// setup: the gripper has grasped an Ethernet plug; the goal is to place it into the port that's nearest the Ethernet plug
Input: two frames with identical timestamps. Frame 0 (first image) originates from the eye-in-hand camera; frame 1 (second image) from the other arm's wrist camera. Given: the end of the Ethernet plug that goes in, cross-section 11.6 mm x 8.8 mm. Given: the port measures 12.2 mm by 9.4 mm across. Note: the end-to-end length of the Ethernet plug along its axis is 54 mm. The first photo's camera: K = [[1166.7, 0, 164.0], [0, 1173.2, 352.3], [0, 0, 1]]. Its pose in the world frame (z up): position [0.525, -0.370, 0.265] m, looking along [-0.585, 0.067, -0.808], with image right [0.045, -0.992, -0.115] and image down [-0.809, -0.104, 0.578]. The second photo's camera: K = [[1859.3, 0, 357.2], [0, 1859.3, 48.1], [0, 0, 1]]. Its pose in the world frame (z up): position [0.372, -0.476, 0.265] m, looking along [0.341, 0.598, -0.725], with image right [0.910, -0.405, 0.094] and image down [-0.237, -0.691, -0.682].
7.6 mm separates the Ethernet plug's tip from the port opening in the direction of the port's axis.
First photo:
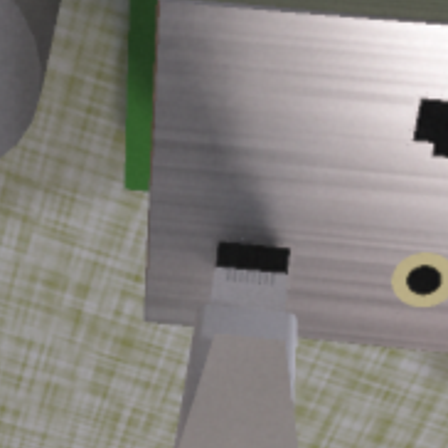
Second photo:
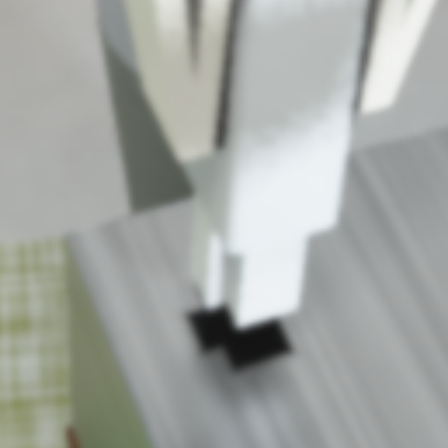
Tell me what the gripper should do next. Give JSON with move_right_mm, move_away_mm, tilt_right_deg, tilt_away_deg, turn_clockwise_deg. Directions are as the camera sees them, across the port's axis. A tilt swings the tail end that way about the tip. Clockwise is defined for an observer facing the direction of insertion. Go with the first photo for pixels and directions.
{"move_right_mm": 0.0, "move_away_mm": 0.0, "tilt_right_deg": 0, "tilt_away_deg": 0, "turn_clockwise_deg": 0}
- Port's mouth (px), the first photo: (252, 263)
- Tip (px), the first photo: (249, 287)
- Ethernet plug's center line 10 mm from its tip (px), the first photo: (246, 321)
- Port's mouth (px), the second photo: (243, 318)
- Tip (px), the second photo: (247, 276)
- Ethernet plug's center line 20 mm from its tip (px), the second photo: (258, 155)
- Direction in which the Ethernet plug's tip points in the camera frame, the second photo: [-0.10, 0.68, 0.72]
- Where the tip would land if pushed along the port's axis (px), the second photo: (243, 318)
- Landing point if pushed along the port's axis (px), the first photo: (252, 263)
